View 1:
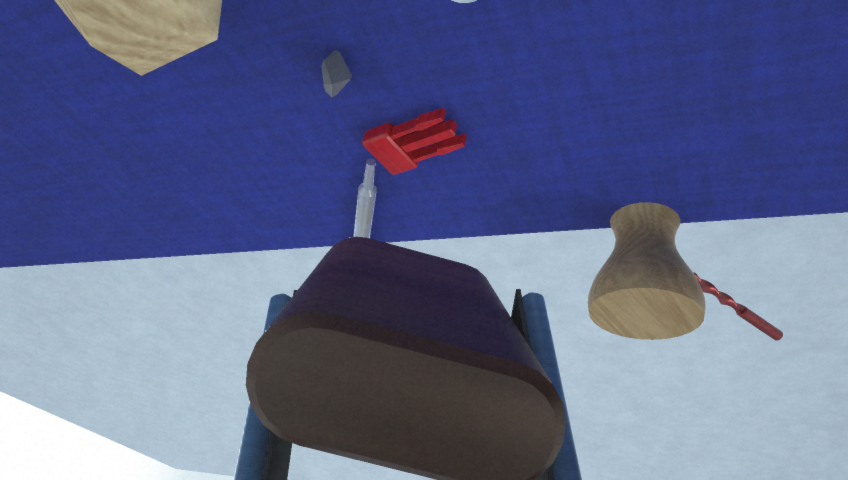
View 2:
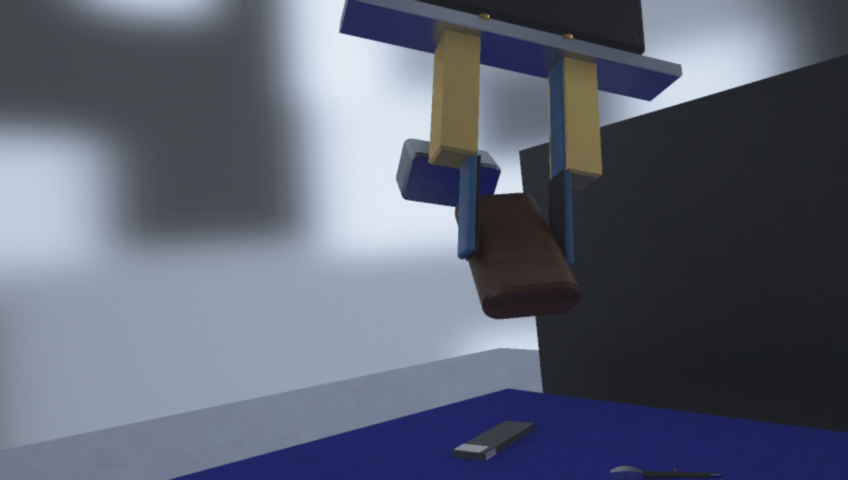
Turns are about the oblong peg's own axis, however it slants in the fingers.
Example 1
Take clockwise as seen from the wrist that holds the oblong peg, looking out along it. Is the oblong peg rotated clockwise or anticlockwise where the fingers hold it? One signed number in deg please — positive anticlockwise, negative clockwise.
-15
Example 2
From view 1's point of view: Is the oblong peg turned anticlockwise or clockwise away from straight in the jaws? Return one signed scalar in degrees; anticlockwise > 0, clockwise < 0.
-15
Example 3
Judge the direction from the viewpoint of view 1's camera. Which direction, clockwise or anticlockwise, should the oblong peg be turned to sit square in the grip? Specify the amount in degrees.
Anticlockwise, 15°
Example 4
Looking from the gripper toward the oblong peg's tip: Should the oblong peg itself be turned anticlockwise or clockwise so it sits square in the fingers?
Anticlockwise
